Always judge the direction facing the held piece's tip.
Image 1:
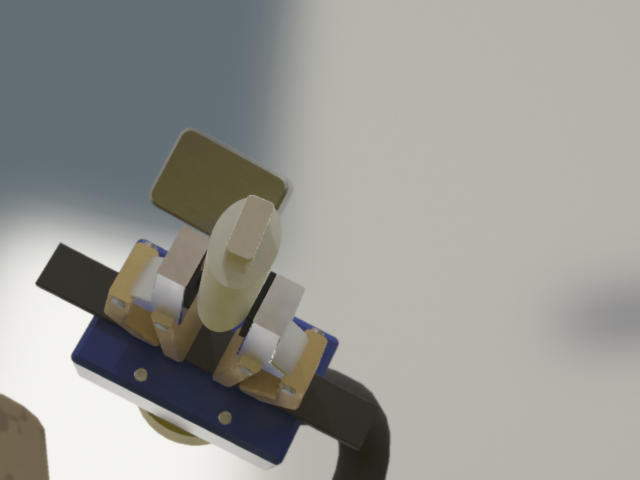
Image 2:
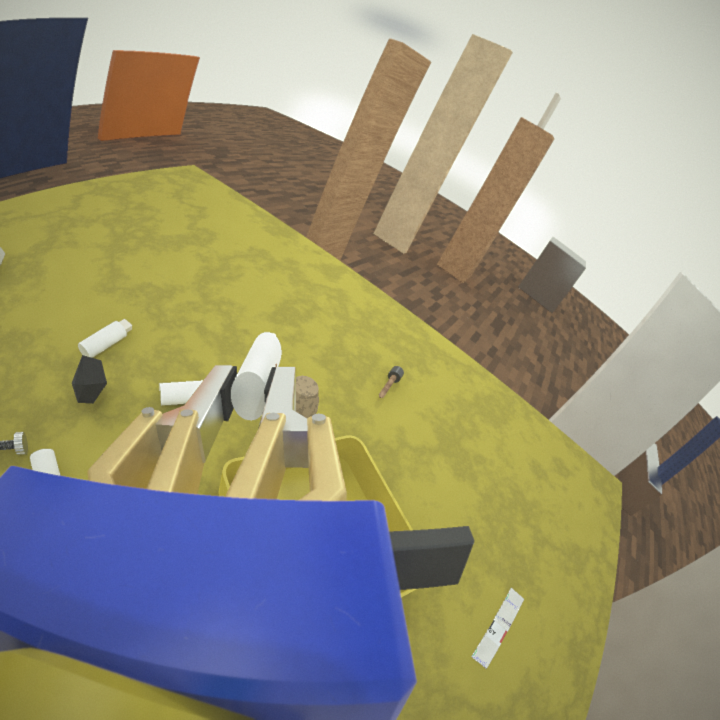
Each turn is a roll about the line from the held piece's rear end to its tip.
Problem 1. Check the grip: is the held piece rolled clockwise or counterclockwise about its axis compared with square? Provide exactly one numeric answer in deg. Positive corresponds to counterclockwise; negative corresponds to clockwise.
5
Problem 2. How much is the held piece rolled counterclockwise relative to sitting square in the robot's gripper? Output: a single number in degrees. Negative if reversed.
5
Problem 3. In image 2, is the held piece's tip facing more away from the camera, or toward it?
away
